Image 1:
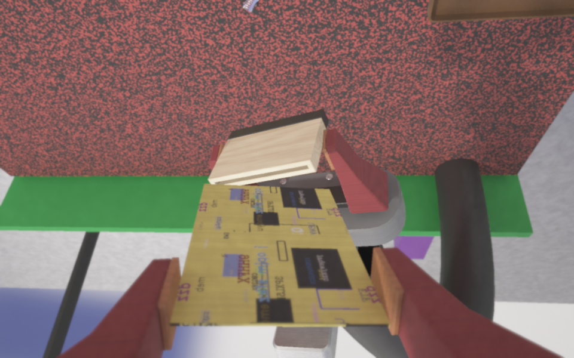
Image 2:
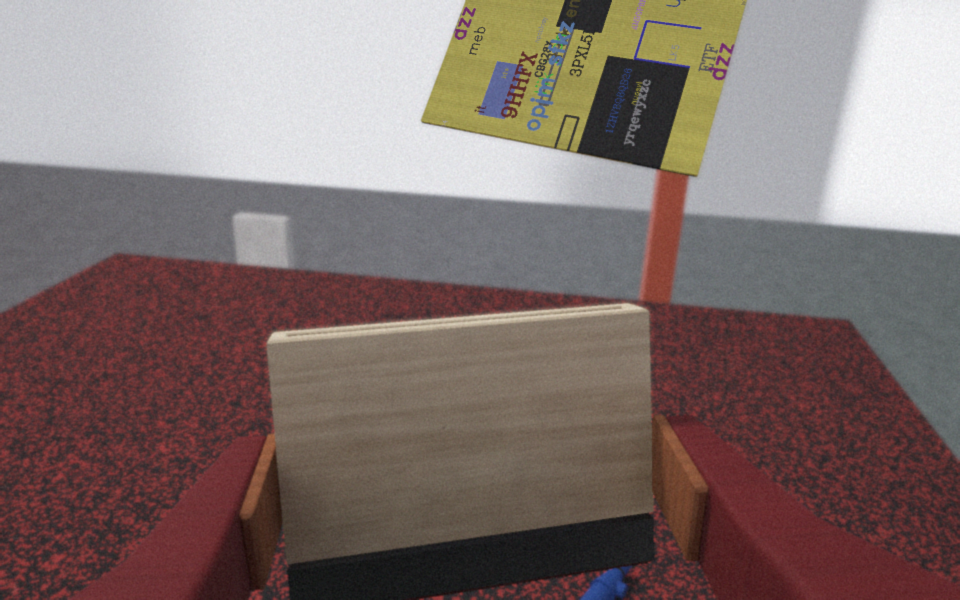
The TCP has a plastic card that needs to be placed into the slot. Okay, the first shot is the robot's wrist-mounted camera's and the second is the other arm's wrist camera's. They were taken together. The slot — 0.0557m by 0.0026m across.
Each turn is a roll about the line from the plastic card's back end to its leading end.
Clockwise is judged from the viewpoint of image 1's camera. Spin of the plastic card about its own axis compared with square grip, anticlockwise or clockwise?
Clockwise
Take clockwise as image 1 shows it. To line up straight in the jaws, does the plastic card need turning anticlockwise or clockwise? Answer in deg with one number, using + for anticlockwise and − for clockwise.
+4.9
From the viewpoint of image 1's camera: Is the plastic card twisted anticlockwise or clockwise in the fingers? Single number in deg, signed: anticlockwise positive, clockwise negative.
-4.9
